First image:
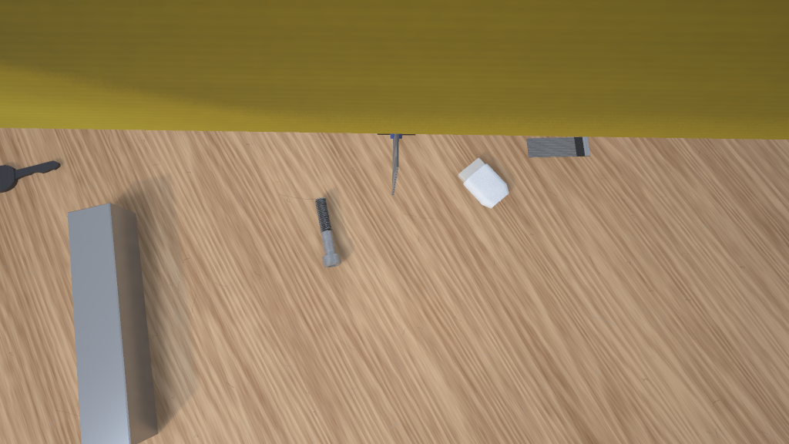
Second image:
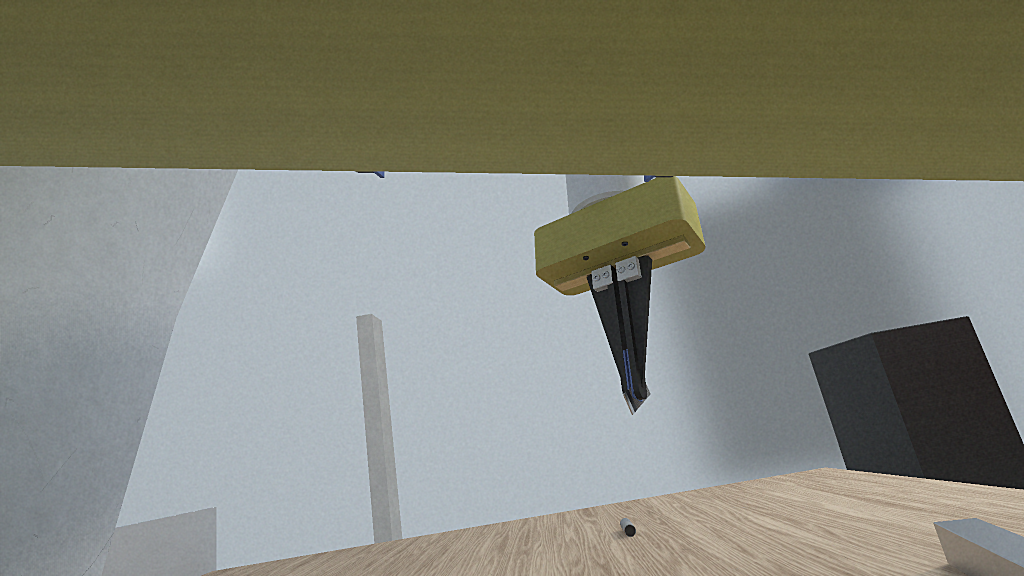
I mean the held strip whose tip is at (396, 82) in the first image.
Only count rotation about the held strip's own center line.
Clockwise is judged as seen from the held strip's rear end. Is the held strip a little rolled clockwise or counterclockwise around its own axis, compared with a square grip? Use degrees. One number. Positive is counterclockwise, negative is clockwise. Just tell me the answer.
-5

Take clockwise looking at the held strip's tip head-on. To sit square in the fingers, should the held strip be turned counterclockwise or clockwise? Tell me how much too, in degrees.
clockwise, 5°
